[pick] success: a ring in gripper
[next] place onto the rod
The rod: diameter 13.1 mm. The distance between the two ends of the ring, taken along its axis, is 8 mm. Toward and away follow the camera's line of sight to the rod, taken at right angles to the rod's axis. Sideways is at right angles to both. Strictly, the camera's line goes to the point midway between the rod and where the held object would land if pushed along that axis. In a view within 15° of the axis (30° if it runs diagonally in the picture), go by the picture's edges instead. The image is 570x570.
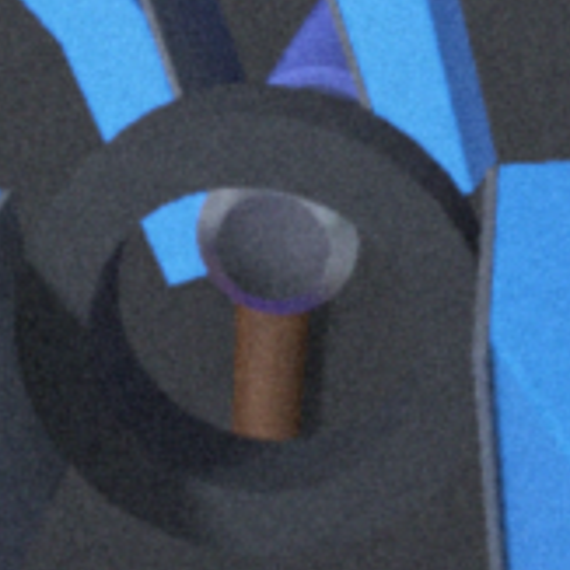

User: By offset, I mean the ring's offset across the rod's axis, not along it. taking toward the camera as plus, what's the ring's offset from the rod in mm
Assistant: +1 mm
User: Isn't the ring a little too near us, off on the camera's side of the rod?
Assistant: Yes
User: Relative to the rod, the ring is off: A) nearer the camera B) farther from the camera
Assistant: A
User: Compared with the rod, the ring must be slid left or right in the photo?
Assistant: Left
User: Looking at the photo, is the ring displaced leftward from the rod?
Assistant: No
